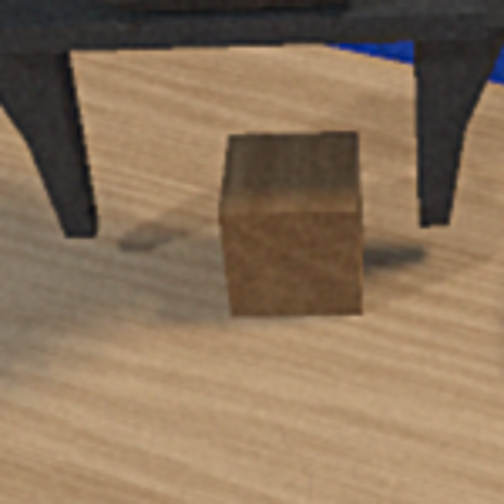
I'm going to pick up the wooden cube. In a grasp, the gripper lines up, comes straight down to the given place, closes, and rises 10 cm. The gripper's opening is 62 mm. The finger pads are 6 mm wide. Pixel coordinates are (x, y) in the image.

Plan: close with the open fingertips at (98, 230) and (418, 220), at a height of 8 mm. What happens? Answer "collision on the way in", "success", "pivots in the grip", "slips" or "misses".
success
